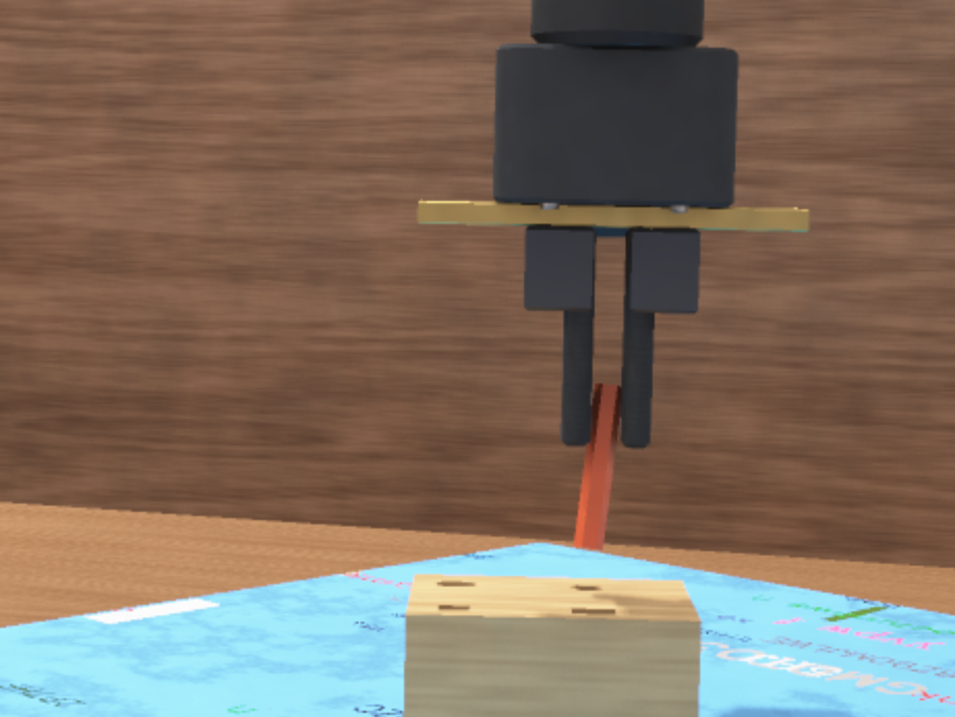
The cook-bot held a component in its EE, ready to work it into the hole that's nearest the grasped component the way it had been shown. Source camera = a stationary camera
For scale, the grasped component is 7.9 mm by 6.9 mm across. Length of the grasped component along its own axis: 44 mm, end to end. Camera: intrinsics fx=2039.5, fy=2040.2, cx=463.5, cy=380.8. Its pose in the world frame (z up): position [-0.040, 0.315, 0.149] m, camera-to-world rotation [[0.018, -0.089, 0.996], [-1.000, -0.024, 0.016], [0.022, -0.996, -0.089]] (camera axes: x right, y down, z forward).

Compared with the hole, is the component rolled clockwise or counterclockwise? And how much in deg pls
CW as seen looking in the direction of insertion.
Unclear from this view: probably between 9 degrees clockwise and 24 degrees counterclockwise. A closer look or another angle would help.
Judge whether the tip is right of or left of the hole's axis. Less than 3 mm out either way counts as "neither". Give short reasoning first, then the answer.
Tip at [588, 548], hole at [588, 587]
Gap along the axis ≈ 12.2 mm
Pushed straight in, it lands at [587, 592]
Its miss has a component of 0.9 px left
Scale that way ≈ 3.68 px/mm
Offset = 0.9 / 3.68 = 0.2 mm
Final answer: neither
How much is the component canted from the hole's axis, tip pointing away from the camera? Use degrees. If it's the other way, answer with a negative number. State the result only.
-10
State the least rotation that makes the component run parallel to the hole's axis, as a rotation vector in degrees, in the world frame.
[-6, -10, 0]
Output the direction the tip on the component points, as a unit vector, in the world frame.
[-0.17, 0.11, -0.98]
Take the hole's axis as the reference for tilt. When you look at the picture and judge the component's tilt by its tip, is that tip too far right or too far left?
The tip is too far left.
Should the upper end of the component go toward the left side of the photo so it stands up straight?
Yes
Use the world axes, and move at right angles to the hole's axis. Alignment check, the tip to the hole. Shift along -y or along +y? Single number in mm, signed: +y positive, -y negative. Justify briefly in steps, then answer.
Move right ≈ 0.2 mm, along [-0.05, -1.00, 0.00]
Move farther from the camera ≈ 7.9 mm, along [1.00, -0.05, 0.00]
y: 0.2 × -1.0 + 7.9 × -0.05 = -0.6 mm
Final answer: -0.6
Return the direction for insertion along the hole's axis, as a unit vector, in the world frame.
[0.00, 0.00, -1.00]
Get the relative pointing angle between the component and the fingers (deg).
11
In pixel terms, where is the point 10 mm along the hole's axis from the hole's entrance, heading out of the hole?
[589, 551]
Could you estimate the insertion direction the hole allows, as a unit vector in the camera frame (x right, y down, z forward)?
[-0.02, 1.00, 0.09]
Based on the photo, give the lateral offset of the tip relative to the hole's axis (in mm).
7.9
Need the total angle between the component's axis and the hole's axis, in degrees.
11
